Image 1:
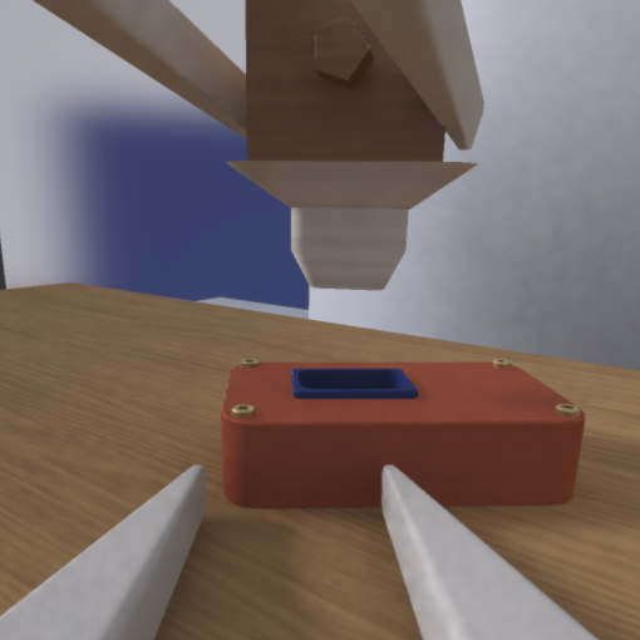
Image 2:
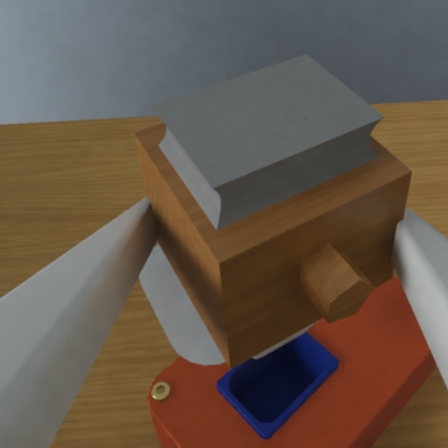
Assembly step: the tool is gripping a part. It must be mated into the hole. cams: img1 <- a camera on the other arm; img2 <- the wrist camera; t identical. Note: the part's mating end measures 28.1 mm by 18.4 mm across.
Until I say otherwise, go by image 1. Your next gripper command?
Roll the part 13° anticlockwise, as seen from its tail end. Move the part 1.8 mm to the right and 0.7 mm toward the viewer. Then slide it straight in.

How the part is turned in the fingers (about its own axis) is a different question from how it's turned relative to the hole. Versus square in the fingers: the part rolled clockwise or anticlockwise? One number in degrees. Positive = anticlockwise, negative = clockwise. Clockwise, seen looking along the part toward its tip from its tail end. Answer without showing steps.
31

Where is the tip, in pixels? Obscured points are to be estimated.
[348, 286]

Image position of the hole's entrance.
[351, 378]

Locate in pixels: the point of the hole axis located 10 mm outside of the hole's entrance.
[353, 342]

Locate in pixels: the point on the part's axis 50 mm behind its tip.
[355, 71]

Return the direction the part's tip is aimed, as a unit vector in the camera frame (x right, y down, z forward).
[-0.01, 0.96, 0.29]

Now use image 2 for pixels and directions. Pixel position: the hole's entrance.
[278, 372]

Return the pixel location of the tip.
[271, 327]

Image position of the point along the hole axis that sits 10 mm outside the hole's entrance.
[278, 354]

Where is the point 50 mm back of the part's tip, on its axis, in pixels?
[268, 196]

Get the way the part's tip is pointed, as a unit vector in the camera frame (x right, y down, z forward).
[0.00, 0.79, 0.62]

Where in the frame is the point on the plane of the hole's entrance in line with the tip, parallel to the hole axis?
[272, 374]

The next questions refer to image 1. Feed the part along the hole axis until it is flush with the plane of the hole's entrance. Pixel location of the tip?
[344, 377]
